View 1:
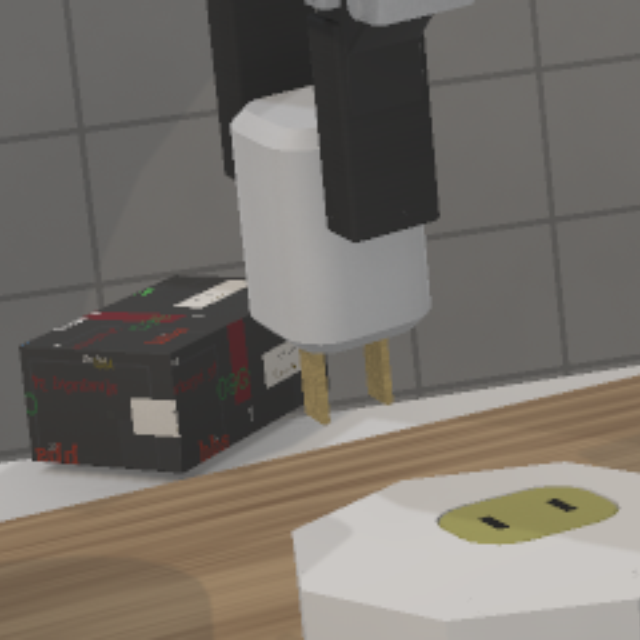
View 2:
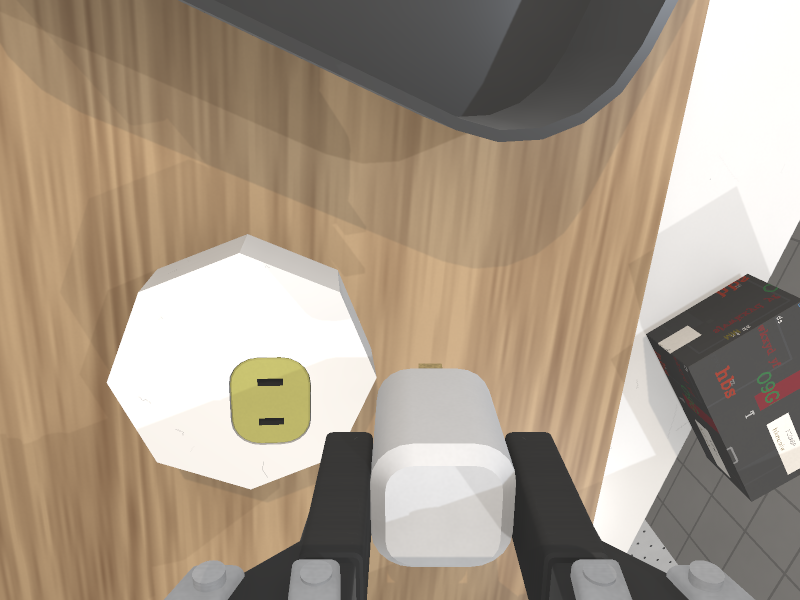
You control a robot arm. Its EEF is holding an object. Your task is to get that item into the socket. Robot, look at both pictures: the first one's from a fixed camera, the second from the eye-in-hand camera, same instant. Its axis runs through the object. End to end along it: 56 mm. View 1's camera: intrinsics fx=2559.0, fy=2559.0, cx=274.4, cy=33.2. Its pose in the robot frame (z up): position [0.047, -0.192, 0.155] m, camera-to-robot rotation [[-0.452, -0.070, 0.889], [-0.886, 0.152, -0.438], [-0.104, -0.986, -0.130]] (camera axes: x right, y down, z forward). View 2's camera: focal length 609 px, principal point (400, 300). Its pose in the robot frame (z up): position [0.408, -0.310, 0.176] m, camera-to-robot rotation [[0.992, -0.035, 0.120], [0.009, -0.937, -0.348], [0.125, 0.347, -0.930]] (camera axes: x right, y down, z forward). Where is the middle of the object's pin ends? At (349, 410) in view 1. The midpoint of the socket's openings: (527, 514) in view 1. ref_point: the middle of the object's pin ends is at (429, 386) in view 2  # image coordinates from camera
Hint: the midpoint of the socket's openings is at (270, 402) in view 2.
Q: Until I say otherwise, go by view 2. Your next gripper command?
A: Tilt the object's rear end 7° right and 4° farther from the camera, pivoting on its tip. Turn it 2° clockwise, as seen from its rear end. Shift the object 44.4 mm left and 5.0 mm farther from the camera. Then guide it straight in.

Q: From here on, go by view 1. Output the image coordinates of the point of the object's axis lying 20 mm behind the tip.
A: (339, 303)

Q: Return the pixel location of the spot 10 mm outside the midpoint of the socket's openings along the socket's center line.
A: (522, 454)

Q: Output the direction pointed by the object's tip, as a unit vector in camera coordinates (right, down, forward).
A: [0.10, 0.96, 0.26]

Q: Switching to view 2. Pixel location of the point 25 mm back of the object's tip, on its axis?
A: (434, 432)

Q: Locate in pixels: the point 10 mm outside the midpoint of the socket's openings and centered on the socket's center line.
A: (268, 420)

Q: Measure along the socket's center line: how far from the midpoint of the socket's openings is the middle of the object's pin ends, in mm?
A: 9.9 mm

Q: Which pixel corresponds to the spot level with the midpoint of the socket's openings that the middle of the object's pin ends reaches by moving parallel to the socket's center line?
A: (423, 370)

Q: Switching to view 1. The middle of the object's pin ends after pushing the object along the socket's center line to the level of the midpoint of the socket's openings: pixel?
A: (355, 465)

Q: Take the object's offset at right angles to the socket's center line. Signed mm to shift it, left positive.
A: -28.0 mm

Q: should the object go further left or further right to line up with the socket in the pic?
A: further right

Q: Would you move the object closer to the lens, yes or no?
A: Yes

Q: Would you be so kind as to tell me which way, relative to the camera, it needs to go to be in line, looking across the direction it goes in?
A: Toward the camera
